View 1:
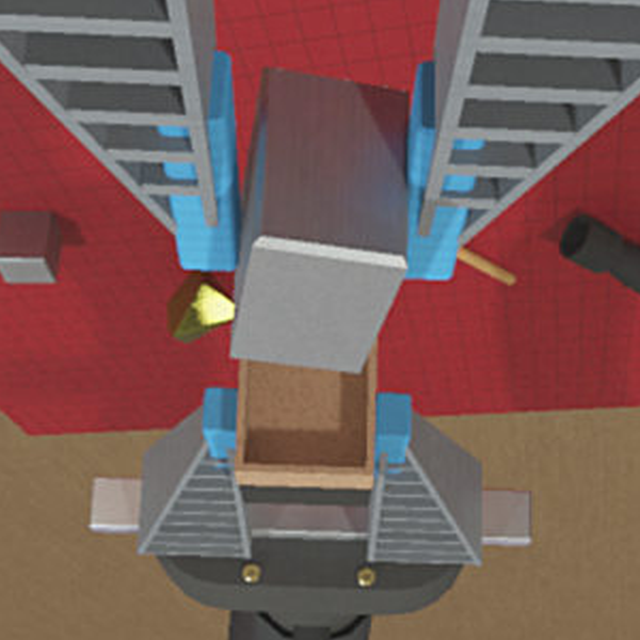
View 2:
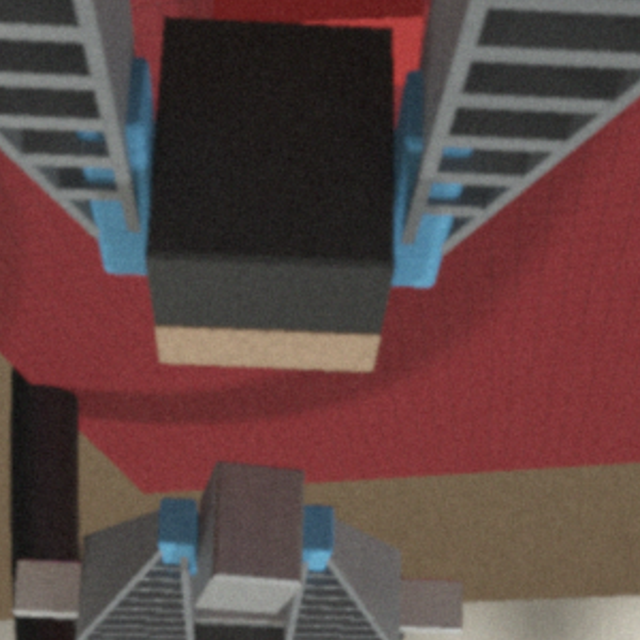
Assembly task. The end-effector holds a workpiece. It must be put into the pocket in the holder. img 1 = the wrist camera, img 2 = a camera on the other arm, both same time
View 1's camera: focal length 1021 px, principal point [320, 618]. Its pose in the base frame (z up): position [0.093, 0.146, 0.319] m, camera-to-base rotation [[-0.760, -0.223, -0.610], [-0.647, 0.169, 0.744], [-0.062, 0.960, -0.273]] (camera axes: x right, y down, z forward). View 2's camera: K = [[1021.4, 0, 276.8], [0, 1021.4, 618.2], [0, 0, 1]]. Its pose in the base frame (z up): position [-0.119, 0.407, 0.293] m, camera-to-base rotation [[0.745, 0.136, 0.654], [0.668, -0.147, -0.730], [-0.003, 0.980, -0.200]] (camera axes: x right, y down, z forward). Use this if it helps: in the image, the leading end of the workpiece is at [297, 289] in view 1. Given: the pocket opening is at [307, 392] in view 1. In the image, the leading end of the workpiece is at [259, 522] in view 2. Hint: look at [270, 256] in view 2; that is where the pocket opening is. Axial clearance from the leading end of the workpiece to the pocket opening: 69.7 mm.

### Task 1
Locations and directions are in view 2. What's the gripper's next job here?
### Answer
Swing the workpiece's tail end 11° right and 5° closer to the camera, pivoting on its leading end. Shift the workpiece 13.4 mm farther from the camera. Then guide it straight in.
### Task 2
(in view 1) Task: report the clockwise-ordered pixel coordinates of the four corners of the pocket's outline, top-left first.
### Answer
[249, 319], [370, 322], [366, 467], [242, 463]
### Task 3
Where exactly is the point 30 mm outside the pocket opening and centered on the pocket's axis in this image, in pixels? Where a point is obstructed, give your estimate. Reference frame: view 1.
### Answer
[304, 329]
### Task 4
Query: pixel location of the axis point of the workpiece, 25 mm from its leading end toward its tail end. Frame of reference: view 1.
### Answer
[330, 179]
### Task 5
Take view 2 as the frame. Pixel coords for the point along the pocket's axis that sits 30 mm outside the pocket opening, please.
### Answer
[266, 364]
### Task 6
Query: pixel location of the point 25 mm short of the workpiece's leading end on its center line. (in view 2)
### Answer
[239, 553]
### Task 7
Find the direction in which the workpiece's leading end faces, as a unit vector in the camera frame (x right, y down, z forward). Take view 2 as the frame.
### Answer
[0.21, -0.20, -0.96]
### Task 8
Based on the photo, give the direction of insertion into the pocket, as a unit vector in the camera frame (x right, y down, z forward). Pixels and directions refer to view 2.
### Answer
[0.03, -0.29, -0.96]
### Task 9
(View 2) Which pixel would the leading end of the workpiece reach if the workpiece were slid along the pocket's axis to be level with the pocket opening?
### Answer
[266, 335]
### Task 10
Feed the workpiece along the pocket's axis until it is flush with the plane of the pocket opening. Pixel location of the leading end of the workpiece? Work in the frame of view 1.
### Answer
[305, 451]
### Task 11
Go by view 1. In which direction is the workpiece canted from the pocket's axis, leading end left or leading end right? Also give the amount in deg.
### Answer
Left, 11°
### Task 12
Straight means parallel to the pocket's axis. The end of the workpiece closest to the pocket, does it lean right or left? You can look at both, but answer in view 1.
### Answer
It leans left.
